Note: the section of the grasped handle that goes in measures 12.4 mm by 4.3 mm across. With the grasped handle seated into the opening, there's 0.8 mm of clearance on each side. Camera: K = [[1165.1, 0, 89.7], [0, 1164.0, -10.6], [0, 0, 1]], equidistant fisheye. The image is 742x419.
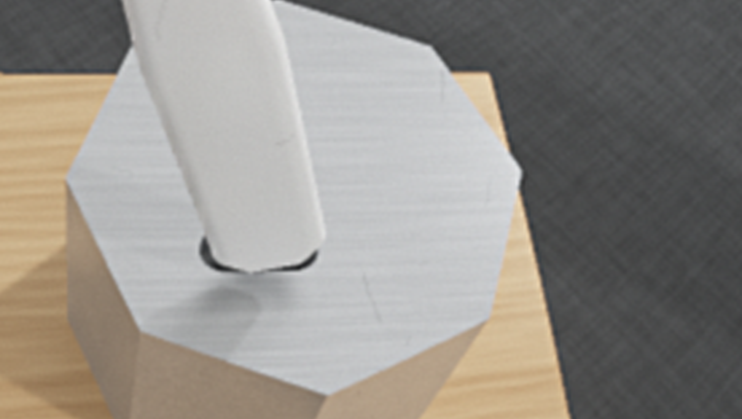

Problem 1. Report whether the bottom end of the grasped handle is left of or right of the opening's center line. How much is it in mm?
Right, 1.8 mm
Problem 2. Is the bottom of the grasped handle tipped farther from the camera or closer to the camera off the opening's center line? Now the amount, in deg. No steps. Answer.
Farther, 6°
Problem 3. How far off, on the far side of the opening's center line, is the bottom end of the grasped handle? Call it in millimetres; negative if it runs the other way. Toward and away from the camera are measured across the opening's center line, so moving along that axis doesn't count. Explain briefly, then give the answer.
Bottom at [273, 257], opening at [259, 249]
Gap along the axis ≈ 3.3 mm
Pushed straight in, it lands at [269, 271]
Its miss has a component of 18.7 px closer to the camera
Scale that way ≈ 7.55 px/mm
Offset = 18.7 / 7.55 = 2.5 mm
Final answer: -2.5
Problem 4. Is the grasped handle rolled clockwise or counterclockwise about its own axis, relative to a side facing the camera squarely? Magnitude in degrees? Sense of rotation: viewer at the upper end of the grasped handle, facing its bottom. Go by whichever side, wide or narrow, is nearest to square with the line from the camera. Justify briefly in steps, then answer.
Across its bottom, its midline runs from [240, 263] to [306, 251]
Square to the camera, that would run from [241, 267] to [305, 247]
So it's rolled about 8° clockwise
Final answer: Clockwise, 8°
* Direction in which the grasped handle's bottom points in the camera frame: [0.26, 0.63, 0.73]
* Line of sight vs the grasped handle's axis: 27°
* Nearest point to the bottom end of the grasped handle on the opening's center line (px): [263, 235]
